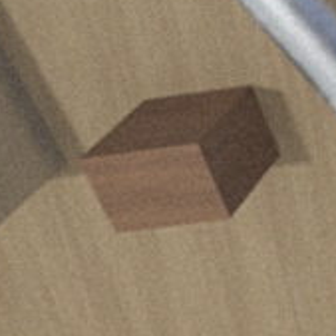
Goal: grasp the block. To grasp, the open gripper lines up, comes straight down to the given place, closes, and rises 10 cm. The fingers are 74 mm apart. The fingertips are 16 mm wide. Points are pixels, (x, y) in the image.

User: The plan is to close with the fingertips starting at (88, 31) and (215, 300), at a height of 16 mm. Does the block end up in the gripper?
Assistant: Yes
